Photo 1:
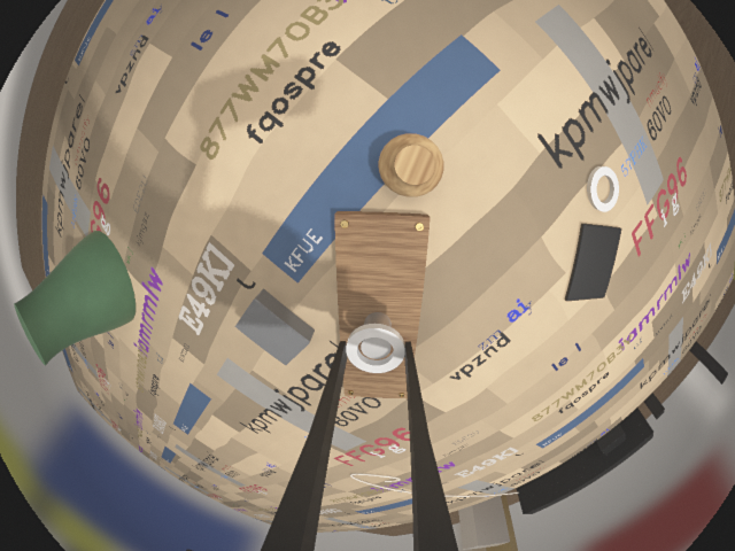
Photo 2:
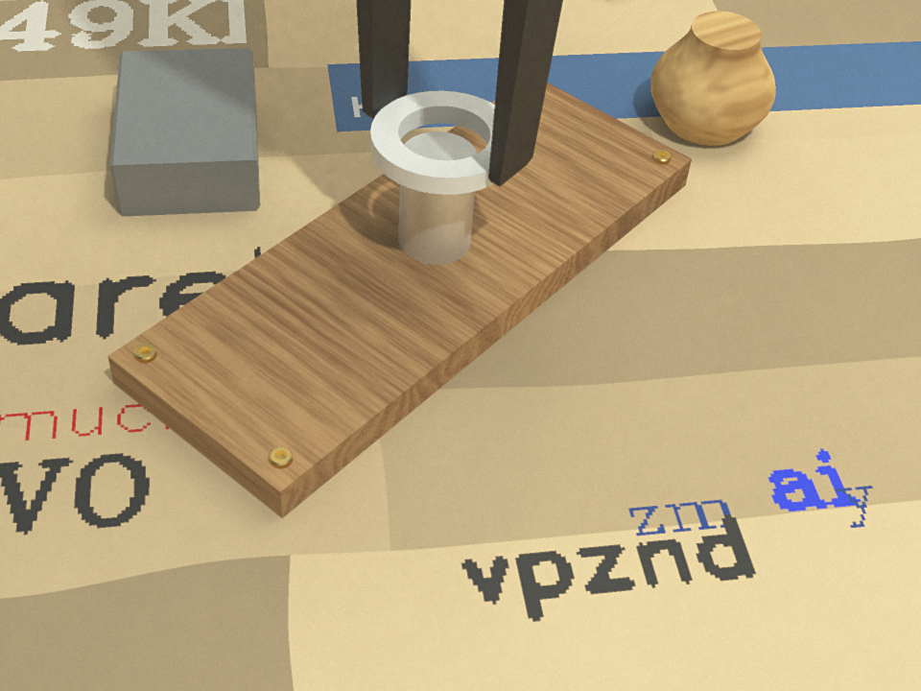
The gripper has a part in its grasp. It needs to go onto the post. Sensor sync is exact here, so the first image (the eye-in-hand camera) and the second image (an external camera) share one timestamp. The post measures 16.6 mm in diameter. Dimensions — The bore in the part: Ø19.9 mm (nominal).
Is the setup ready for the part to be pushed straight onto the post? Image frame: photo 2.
Yes. It's lined up and straight, so slide it straight on.
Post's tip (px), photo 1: (375, 348)
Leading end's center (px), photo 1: (375, 346)
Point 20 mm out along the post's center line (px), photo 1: (374, 373)
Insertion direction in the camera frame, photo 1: [0.04, -0.39, 0.92]
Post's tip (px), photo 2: (439, 155)
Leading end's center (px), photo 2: (443, 150)
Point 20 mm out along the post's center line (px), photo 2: (443, 77)
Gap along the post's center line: 0.6 mm
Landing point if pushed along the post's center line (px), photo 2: (443, 152)
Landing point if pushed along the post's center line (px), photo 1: (375, 346)
